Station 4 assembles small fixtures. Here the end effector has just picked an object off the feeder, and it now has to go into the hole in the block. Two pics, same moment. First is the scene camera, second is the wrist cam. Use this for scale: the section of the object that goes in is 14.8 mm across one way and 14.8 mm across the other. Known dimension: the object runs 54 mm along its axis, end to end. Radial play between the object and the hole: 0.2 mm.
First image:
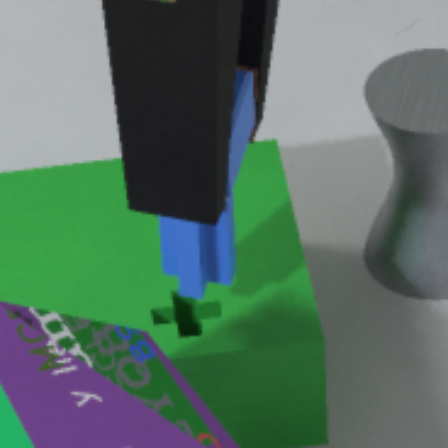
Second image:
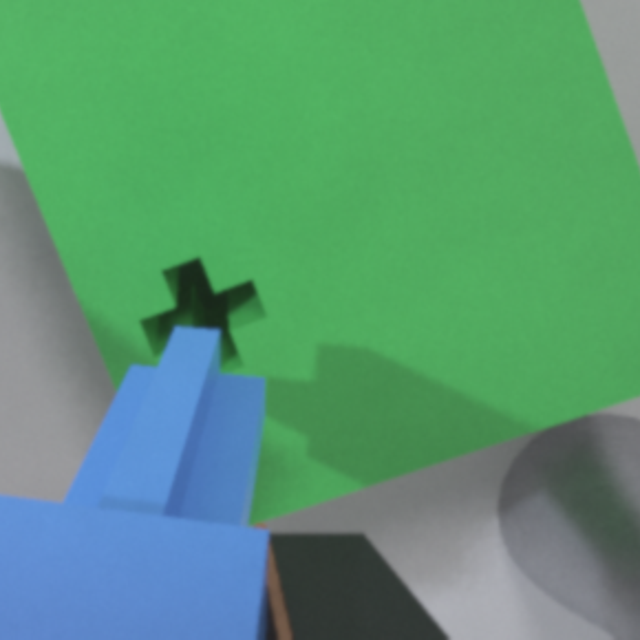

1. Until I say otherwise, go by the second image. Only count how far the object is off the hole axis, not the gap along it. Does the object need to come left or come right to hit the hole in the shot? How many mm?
Right, 1 mm
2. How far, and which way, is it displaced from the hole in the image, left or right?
1 mm left
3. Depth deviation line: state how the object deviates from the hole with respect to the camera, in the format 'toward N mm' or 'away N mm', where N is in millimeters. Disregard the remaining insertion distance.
away 4 mm
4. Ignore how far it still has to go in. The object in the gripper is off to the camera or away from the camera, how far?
Away from the camera, 4 mm.
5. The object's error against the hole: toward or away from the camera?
Away
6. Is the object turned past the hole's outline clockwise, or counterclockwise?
clockwise
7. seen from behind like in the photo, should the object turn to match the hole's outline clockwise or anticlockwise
anticlockwise
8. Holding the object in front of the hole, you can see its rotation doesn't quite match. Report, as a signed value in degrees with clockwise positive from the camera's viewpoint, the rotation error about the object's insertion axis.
+22 degrees
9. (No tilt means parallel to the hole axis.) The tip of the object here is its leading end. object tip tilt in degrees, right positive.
8
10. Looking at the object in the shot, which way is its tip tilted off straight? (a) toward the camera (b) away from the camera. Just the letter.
a
